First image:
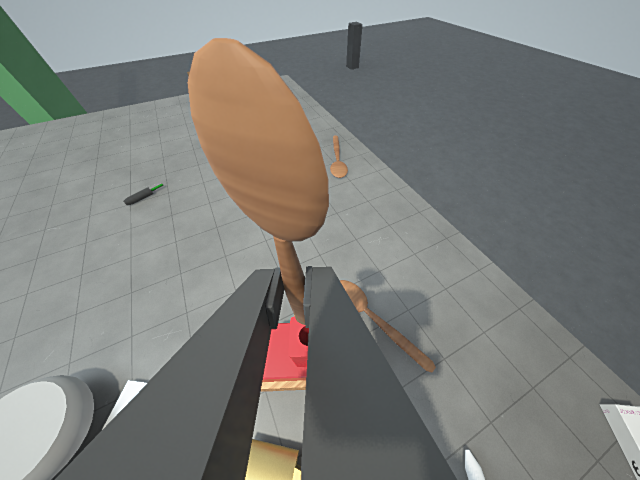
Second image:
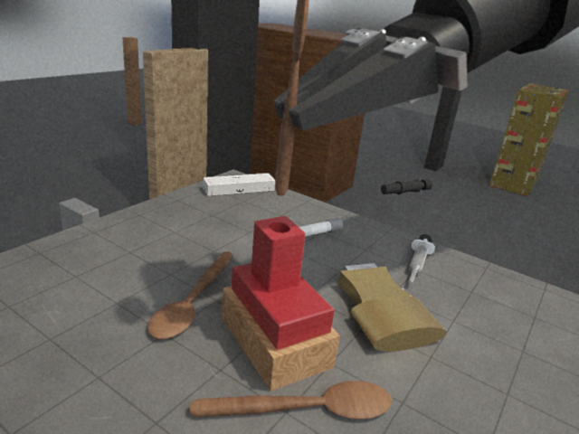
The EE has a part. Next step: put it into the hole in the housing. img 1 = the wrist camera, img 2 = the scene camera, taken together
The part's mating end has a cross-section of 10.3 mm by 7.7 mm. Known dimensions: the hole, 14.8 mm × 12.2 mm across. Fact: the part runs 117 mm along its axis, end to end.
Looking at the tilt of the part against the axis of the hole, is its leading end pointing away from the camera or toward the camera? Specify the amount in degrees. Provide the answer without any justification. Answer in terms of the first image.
away, 1 degree
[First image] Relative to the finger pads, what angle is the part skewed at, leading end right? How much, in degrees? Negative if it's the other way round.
0
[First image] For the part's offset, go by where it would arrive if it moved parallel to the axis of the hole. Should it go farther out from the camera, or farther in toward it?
Farther in toward the camera, 2.6 mm.
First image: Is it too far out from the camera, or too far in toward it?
Too far out from the camera, 2.6 mm.
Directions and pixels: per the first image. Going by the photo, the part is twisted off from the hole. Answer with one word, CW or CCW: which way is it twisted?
CW
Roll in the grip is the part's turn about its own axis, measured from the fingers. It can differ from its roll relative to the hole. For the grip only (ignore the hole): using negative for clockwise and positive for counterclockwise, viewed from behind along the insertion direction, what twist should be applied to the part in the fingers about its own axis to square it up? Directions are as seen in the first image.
26°
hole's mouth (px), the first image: (310, 335)
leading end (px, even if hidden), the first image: (305, 319)
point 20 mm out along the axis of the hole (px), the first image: (308, 325)
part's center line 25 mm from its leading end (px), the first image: (300, 302)
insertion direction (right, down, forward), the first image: [0.01, 0.59, 0.80]
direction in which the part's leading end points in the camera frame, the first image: [0.01, 0.57, 0.82]
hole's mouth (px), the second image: (279, 227)
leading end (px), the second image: (280, 193)
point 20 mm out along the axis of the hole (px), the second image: (282, 198)
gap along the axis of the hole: 23.7 mm
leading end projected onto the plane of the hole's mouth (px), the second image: (277, 228)
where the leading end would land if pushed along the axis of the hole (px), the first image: (308, 331)
